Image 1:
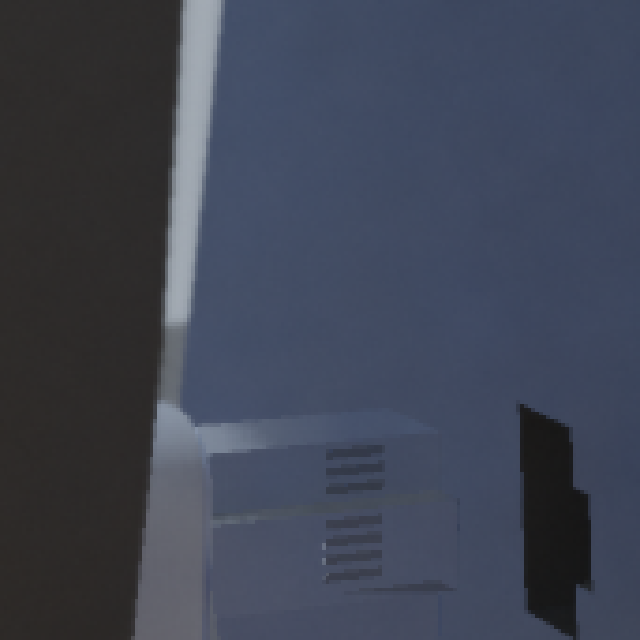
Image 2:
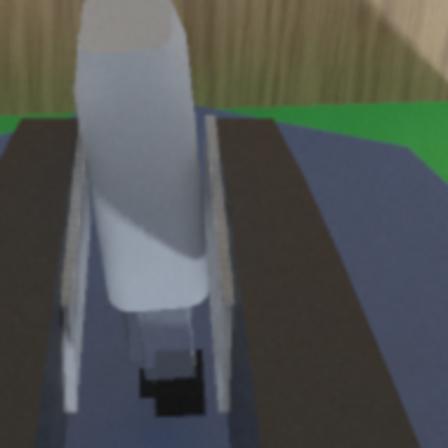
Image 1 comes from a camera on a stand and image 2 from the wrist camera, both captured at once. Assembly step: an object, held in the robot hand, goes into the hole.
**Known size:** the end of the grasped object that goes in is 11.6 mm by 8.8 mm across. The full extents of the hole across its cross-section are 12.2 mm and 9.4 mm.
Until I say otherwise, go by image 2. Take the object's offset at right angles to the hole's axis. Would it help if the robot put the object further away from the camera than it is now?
Yes

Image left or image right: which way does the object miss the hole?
Image left

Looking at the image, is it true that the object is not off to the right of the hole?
Yes

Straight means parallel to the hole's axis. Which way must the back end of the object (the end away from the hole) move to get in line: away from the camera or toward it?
Away from the camera

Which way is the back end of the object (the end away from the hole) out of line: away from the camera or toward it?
Toward it

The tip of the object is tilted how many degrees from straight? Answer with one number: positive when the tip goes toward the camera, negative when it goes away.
-3°

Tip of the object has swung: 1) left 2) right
2
